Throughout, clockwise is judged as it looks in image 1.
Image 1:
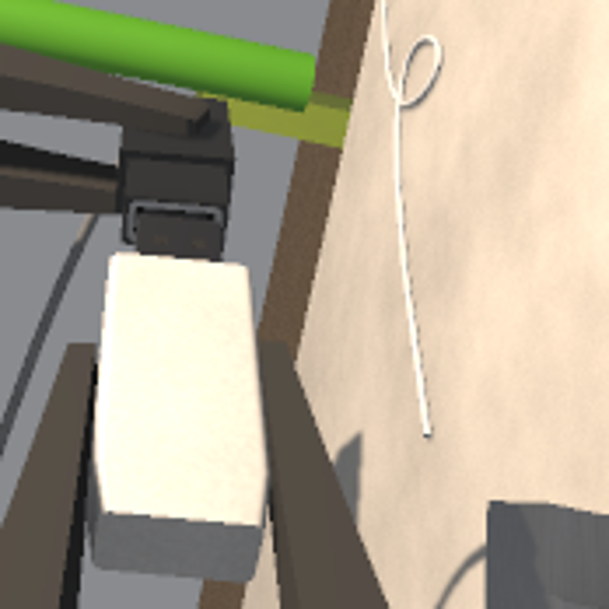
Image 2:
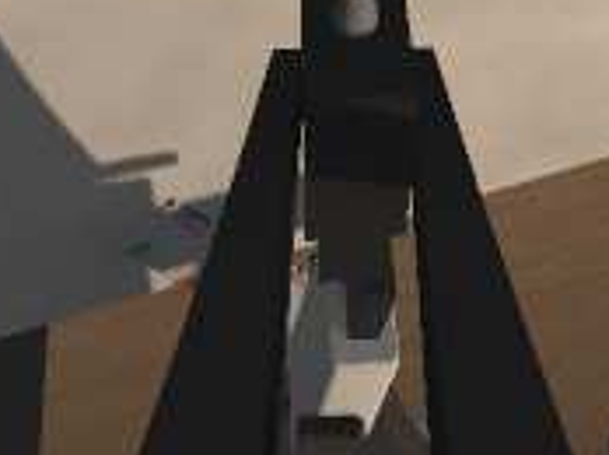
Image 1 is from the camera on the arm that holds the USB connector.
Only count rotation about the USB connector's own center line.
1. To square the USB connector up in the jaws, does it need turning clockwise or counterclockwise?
Counterclockwise
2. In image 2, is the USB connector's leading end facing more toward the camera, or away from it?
Toward
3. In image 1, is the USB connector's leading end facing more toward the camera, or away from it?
Away
